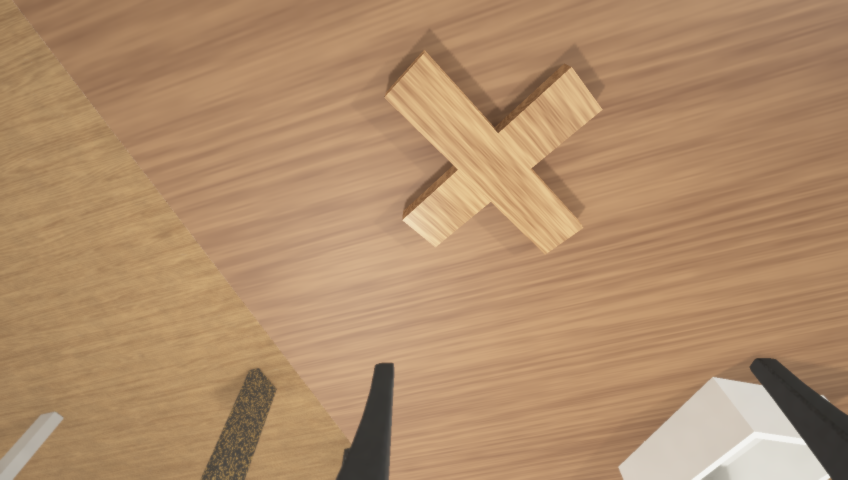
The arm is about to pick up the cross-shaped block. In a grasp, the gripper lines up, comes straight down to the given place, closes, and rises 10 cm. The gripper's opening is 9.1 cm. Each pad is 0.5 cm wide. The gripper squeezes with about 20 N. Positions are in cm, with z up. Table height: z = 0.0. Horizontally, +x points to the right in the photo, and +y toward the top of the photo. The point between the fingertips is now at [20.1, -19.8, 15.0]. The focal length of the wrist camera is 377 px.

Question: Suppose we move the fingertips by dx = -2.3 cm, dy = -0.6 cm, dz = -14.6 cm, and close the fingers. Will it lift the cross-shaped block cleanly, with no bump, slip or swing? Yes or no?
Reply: No
